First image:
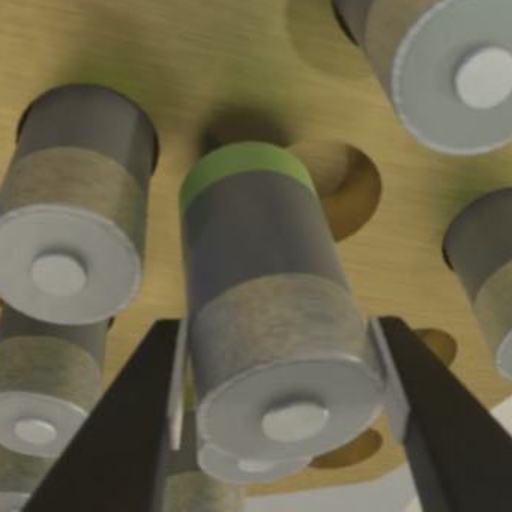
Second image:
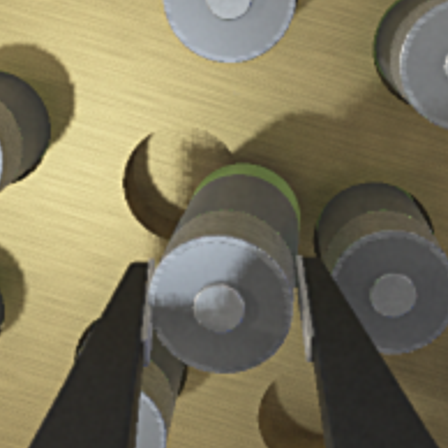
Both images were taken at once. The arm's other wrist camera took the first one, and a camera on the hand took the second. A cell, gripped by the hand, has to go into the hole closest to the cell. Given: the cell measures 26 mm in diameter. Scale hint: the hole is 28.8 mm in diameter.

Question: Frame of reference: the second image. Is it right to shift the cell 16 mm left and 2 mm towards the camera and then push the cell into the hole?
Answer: No. Swing the cell's back end 3 degrees right and 2 degrees towards the camera, pivoting on its tip. Then make that move, and guide it straight in.
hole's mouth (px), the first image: (315, 197)
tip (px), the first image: (245, 199)
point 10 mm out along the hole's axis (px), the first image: (323, 228)
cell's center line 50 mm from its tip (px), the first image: (293, 416)
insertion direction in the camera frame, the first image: [-0.06, -0.55, 0.83]
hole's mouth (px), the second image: (181, 184)
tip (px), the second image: (244, 217)
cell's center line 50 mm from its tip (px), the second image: (219, 306)
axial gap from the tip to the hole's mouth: 7 mm
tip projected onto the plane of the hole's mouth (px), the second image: (245, 208)
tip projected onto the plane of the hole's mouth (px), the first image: (242, 176)
